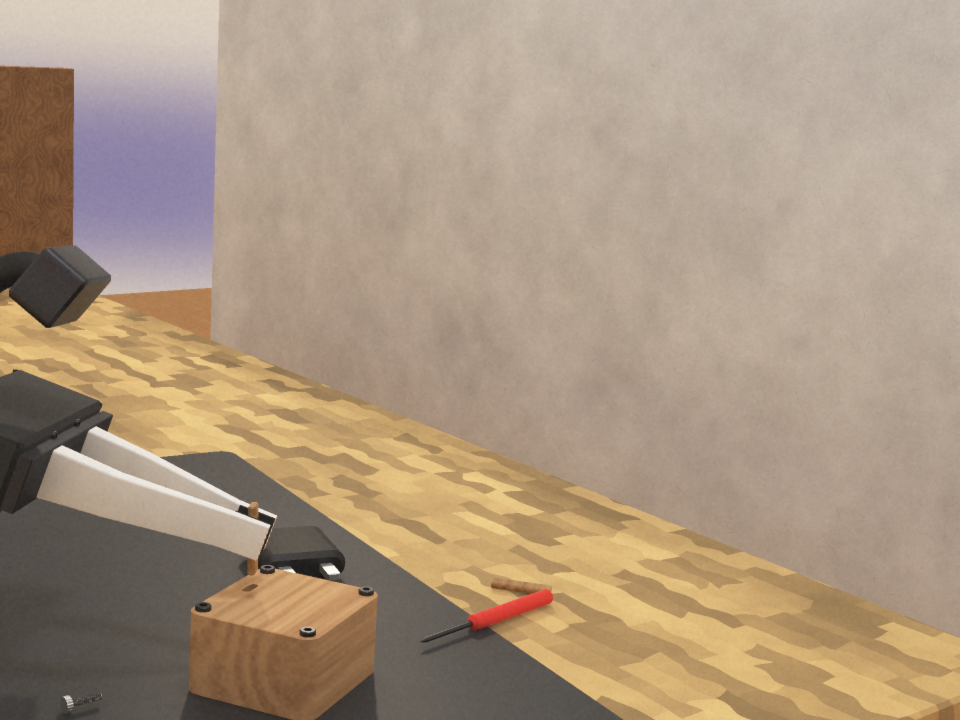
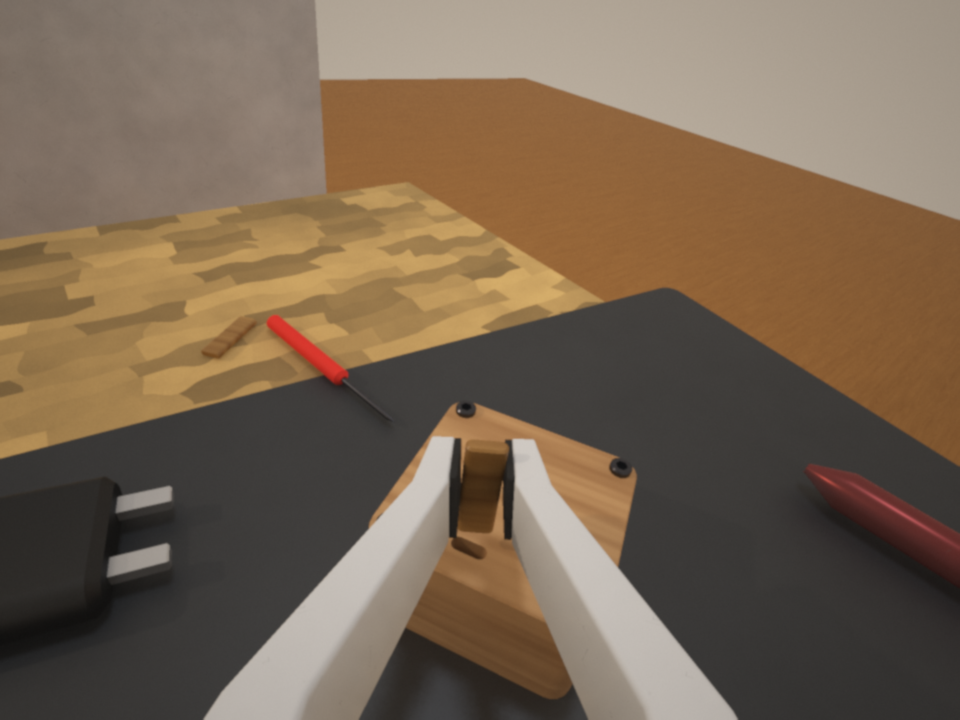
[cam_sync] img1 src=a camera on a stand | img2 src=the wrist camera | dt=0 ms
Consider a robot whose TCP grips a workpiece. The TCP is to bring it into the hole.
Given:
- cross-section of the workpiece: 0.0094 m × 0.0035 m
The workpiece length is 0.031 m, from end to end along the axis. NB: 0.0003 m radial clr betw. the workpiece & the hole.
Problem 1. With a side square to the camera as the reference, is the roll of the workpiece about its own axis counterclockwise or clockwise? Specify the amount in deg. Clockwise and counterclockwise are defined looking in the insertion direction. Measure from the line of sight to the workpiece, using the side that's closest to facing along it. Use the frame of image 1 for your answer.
clockwise, 9.9 degrees

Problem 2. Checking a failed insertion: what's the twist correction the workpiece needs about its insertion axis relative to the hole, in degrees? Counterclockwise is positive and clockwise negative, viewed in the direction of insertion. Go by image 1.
-20.9°

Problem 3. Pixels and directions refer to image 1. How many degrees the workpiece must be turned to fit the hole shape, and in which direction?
20.9° clockwise

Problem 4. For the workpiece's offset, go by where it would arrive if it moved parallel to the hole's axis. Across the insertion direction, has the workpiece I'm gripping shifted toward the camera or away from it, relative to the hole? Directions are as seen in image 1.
It has shifted toward the camera.

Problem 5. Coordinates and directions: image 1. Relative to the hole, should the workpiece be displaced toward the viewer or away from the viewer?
Away from the viewer

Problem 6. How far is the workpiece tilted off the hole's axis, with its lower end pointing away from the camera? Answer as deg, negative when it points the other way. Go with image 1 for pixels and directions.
-1.8

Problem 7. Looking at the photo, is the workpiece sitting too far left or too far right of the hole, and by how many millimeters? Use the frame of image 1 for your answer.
Too far right, 0.8 mm

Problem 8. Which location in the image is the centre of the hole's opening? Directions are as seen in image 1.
(250, 587)

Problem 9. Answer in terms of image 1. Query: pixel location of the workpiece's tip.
(252, 572)

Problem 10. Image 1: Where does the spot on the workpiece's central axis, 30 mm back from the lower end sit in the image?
(253, 506)

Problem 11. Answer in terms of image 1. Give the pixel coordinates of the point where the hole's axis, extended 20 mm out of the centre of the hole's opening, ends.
(251, 545)

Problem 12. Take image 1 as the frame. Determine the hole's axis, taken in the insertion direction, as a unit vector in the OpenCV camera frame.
[-0.06, 0.97, 0.22]

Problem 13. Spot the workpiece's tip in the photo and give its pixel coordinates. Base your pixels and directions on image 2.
(474, 527)

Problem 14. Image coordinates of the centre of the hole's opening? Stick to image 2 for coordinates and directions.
(468, 547)

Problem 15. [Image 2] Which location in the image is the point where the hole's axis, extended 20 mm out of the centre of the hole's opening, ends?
(478, 499)

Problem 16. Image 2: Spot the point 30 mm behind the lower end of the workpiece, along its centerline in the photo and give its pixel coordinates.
(487, 448)

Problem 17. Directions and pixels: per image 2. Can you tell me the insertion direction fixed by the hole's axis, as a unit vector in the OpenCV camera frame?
[-0.12, 0.79, 0.60]

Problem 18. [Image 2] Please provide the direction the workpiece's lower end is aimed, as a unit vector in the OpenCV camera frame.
[-0.09, 0.77, 0.63]

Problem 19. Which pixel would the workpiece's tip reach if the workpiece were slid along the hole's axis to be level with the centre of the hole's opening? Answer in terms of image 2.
(471, 544)

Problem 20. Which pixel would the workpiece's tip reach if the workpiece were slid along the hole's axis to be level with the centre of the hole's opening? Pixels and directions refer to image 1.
(252, 588)
